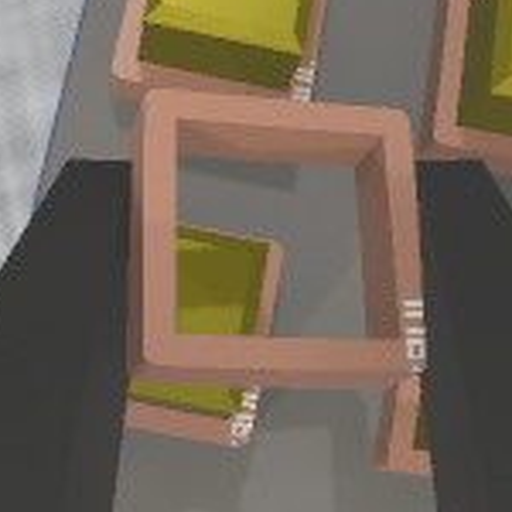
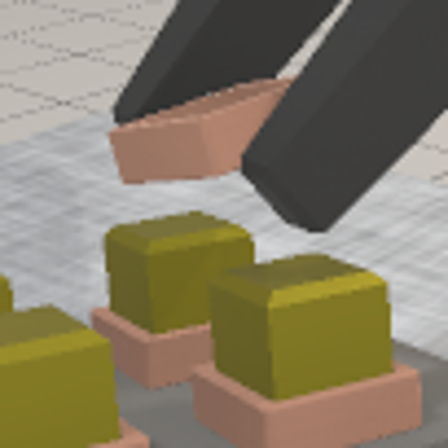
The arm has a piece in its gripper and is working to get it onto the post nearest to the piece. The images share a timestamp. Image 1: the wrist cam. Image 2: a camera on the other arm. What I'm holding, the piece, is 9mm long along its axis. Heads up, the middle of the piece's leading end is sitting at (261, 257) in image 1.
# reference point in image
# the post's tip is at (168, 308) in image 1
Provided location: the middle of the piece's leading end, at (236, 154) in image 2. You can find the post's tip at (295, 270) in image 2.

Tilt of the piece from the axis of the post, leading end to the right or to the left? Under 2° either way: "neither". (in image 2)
right

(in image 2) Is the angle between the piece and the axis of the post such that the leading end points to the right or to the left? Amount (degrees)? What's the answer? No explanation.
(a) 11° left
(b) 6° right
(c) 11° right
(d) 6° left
c

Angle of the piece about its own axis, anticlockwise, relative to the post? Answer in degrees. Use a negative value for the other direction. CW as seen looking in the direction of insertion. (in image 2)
+10

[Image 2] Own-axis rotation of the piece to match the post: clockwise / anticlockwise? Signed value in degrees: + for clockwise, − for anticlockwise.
+10

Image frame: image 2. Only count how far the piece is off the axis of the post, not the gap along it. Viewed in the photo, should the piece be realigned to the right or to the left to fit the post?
Right

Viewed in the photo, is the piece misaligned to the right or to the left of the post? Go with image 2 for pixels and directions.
Left

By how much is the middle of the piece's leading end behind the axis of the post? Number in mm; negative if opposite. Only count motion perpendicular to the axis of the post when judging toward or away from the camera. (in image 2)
+5

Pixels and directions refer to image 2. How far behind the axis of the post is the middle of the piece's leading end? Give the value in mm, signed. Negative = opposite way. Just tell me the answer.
+5

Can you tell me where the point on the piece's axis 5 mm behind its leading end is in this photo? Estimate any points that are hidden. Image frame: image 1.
(275, 242)

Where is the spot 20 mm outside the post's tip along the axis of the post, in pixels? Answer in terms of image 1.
(178, 284)

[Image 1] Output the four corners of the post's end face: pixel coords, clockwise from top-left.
(111, 223), (253, 253), (227, 393), (80, 363)

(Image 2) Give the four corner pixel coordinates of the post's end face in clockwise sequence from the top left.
(222, 270), (315, 251), (370, 270), (272, 290)

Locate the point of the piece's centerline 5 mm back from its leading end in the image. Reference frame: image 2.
(227, 124)

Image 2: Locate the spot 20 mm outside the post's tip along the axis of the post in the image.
(285, 145)

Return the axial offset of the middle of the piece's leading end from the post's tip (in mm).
18

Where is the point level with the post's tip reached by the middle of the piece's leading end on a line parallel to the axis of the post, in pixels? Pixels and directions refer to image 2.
(245, 266)

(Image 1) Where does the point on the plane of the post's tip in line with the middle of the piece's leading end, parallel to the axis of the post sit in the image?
(241, 283)

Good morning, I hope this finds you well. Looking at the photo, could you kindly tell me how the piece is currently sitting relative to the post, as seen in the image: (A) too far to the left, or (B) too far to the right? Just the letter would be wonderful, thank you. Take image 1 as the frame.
B

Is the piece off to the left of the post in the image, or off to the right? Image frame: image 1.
It's off to the right.

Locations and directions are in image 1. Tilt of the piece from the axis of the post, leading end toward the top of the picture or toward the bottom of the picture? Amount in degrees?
8° down
